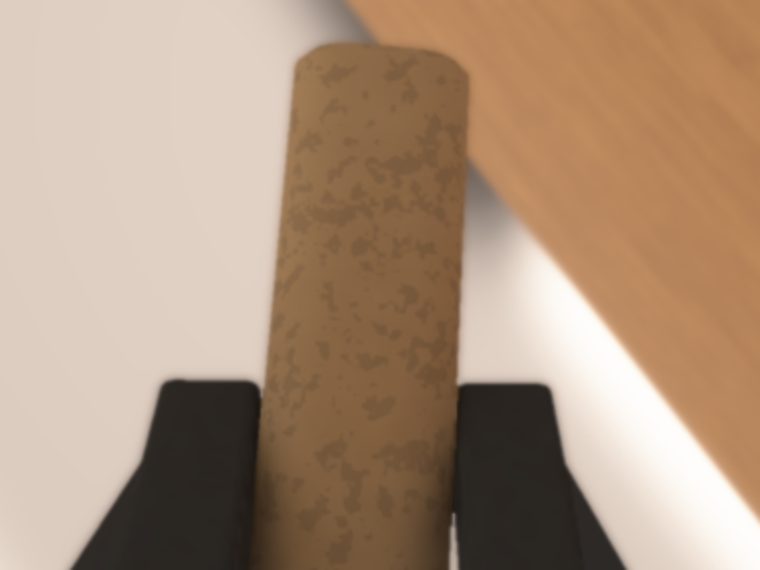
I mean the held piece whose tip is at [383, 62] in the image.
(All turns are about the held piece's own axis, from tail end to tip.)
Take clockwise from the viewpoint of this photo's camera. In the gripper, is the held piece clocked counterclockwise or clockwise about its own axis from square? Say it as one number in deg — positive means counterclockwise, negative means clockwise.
-4
